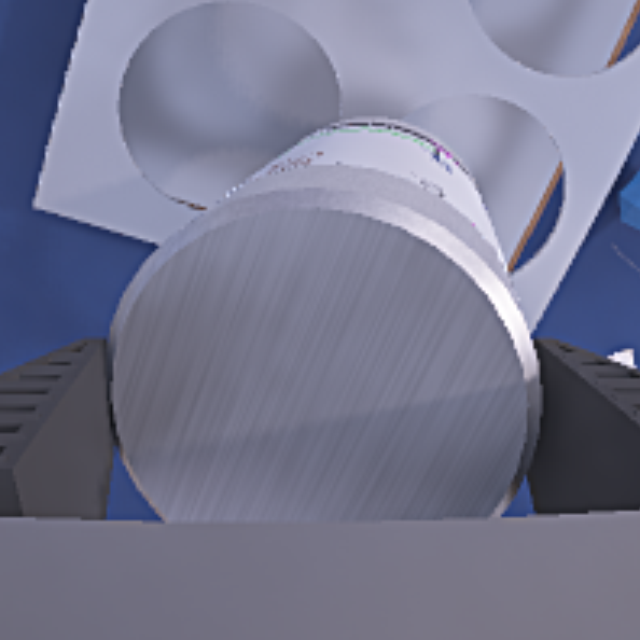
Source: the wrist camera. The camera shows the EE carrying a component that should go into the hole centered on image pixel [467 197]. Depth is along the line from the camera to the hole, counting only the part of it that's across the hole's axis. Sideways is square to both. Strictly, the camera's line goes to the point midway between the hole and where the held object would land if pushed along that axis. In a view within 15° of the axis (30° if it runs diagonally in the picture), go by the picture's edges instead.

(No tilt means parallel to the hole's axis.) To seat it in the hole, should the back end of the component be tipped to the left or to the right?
right

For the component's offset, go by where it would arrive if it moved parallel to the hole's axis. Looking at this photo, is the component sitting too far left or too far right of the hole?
It's sitting too far left.

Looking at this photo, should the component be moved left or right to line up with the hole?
It should be moved right.

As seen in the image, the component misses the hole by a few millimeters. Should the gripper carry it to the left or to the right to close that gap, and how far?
To the right, 26.7 mm

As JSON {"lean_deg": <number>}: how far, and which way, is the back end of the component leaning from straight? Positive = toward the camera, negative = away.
{"lean_deg": 14}

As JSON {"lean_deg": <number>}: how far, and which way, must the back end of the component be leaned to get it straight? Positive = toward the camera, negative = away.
{"lean_deg": -14}

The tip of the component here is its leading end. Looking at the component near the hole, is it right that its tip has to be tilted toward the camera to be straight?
Yes
